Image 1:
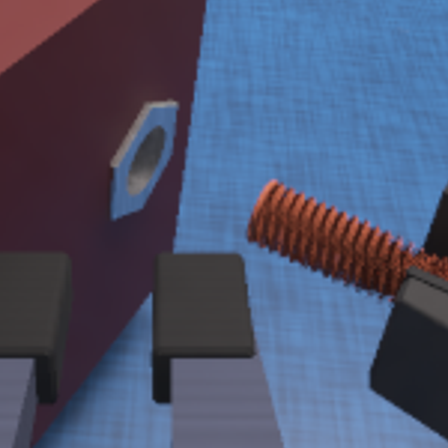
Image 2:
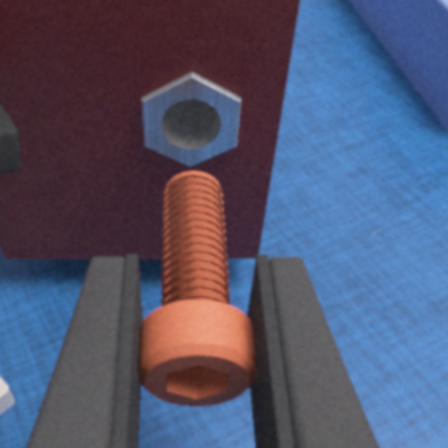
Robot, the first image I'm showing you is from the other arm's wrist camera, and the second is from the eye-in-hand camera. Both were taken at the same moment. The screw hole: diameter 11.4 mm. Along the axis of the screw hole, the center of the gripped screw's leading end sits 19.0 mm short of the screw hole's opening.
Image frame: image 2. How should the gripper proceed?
It's lined up and straight, so slide it straight in.
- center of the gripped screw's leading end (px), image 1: (260,210)
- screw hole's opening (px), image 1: (146,160)
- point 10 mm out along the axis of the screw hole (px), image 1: (204,186)
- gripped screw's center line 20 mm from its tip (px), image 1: (394,270)
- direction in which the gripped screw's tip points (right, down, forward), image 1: [-0.87, -0.34, 0.36]
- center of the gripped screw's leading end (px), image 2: (192,192)
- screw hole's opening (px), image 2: (191,125)
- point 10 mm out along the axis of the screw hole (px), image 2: (191,159)
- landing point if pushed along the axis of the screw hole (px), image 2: (191,123)
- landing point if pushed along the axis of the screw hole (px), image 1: (146,159)
